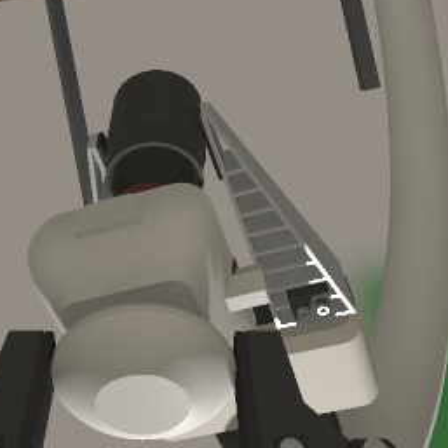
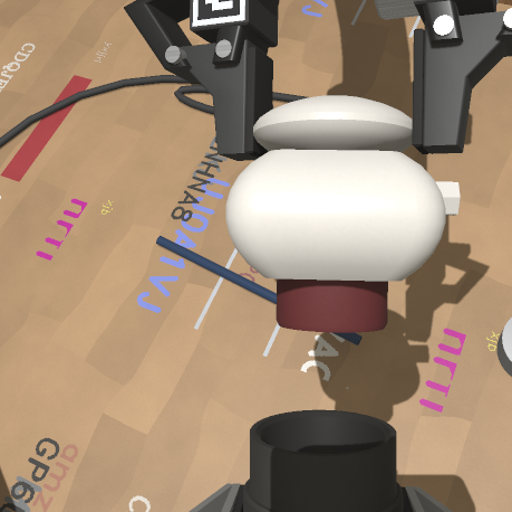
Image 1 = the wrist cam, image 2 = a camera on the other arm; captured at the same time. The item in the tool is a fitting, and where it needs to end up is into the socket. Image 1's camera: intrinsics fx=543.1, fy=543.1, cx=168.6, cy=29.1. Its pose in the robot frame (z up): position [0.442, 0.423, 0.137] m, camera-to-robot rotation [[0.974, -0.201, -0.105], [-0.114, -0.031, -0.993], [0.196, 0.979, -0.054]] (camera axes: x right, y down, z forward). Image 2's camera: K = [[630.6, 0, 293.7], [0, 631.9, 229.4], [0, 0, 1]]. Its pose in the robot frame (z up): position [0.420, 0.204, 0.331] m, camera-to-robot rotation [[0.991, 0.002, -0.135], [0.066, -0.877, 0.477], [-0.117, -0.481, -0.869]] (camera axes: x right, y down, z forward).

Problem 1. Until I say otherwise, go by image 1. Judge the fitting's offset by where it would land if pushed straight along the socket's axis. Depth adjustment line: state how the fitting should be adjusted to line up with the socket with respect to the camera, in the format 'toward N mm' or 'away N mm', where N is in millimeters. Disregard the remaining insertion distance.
away 7.4 mm

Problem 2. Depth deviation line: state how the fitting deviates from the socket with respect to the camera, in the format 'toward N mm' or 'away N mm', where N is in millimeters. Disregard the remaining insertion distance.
toward 7.4 mm

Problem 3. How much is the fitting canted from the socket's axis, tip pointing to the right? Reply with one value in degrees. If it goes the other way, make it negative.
0

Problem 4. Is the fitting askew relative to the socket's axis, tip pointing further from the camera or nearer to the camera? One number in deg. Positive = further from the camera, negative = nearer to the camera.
2
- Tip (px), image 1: (150, 217)
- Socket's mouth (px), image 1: (154, 182)
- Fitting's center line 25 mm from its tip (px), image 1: (147, 286)
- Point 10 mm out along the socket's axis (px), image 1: (153, 203)
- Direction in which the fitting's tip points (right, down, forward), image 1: [0.00, -0.41, 0.91]
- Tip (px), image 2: (331, 325)
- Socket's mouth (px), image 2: (322, 430)
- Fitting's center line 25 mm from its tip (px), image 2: (333, 225)
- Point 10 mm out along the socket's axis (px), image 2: (322, 387)
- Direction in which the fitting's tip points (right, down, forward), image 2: [-0.02, 1.00, -0.04]
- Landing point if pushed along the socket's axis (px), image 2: (331, 421)
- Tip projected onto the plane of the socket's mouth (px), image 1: (153, 165)

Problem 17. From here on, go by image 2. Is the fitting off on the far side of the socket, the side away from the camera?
Yes

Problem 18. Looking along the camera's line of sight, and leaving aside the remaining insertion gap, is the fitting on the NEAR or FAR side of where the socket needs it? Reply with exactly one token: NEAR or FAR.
FAR
